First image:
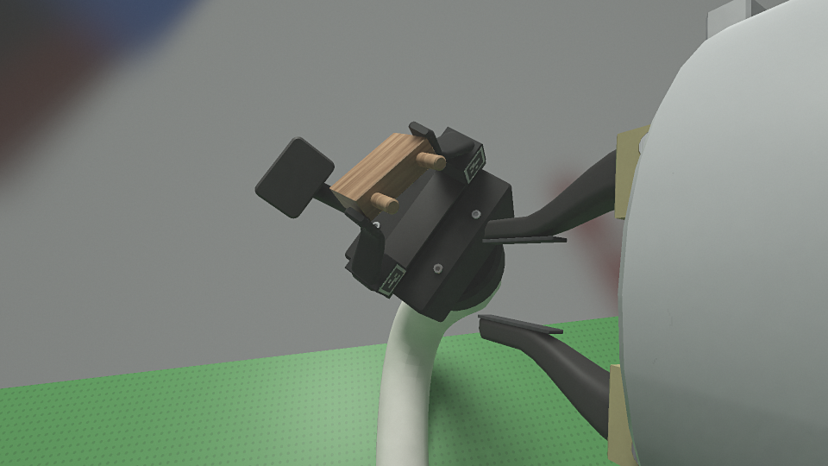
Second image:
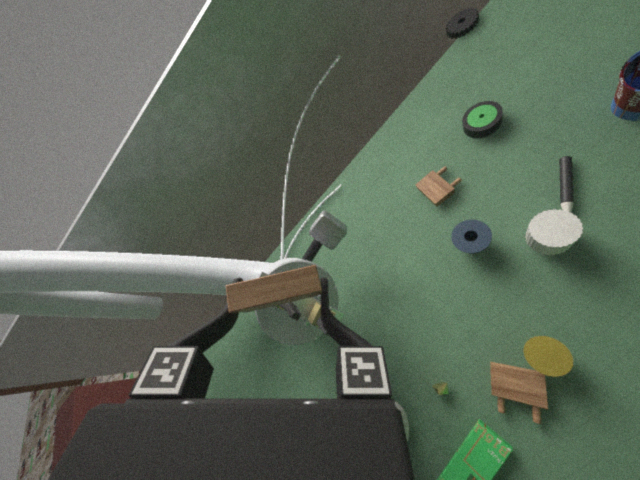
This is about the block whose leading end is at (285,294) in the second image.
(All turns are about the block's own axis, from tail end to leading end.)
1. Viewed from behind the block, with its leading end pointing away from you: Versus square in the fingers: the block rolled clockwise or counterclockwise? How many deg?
Counterclockwise, 13 deg
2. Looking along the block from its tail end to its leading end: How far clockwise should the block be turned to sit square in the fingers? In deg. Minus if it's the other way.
13
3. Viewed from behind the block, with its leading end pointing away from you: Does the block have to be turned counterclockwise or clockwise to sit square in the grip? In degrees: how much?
Clockwise, 13 deg
